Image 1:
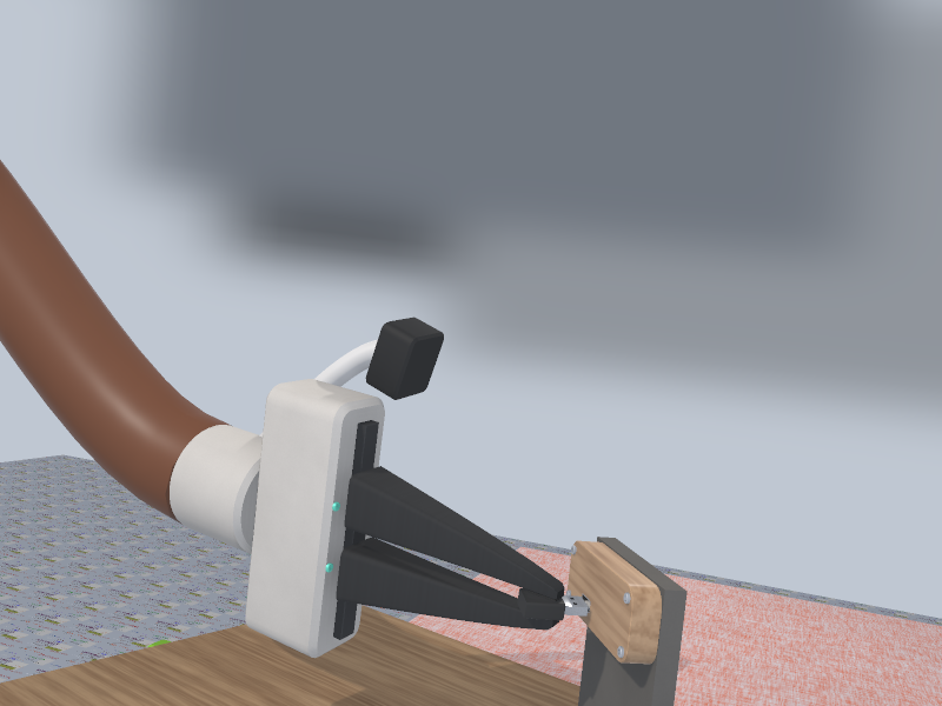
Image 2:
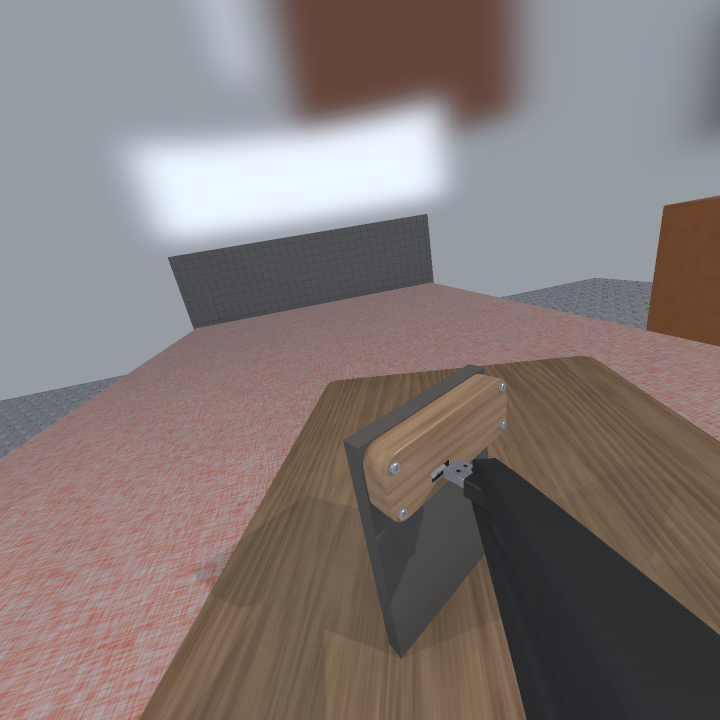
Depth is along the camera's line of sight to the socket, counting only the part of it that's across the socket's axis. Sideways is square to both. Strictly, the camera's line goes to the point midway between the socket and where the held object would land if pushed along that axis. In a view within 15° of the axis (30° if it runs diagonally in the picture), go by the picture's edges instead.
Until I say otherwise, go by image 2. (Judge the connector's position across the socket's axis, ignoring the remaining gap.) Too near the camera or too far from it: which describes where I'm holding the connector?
Too far from it.

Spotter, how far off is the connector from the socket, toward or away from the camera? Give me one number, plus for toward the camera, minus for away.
-3.3 mm

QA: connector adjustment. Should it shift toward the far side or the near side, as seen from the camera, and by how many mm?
Near side, 3.3 mm

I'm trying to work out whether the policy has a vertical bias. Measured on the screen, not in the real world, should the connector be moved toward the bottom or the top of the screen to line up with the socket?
Bottom

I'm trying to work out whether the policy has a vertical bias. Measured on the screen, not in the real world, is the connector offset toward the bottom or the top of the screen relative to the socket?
Top

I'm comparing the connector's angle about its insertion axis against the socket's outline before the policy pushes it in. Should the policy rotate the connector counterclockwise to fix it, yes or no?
Yes.

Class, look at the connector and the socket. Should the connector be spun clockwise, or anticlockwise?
anticlockwise
